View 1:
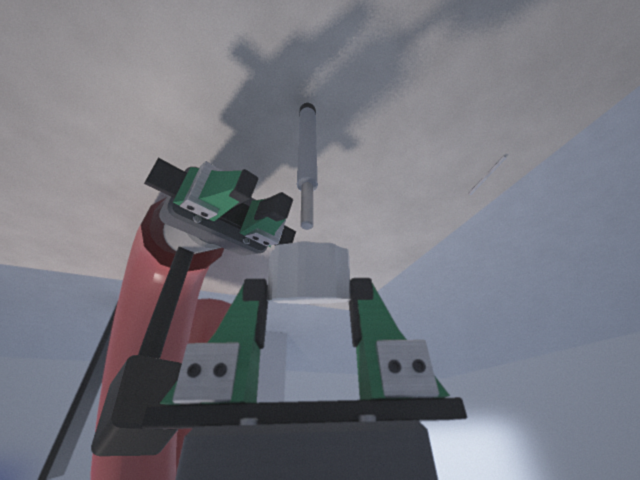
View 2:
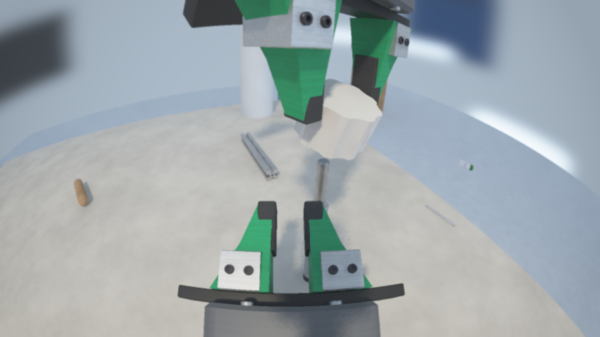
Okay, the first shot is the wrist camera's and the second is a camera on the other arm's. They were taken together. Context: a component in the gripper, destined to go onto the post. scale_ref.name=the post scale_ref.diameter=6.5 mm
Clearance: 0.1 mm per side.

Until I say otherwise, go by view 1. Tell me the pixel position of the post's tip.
(307, 226)

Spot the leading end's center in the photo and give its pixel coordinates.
(309, 252)

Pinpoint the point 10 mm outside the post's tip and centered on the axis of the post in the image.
(306, 243)

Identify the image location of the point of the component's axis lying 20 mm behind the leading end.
(309, 297)

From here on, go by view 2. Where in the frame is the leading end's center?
(329, 134)

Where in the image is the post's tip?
(323, 160)

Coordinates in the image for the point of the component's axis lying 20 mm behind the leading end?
(343, 100)

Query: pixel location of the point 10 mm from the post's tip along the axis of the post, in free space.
(325, 143)

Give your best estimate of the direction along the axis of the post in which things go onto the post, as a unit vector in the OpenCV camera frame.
[-0.04, 0.86, 0.52]

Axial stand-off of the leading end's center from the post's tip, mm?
15 mm

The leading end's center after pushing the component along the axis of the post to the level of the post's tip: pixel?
(326, 160)

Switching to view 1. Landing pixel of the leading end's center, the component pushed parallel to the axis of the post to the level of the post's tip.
(309, 227)

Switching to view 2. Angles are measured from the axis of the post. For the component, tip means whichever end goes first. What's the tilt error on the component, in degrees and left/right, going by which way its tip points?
14.4° left

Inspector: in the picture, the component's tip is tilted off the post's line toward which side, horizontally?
Left

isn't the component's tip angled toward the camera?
no

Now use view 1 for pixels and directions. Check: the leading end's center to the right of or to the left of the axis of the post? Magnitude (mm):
Right, 1 mm
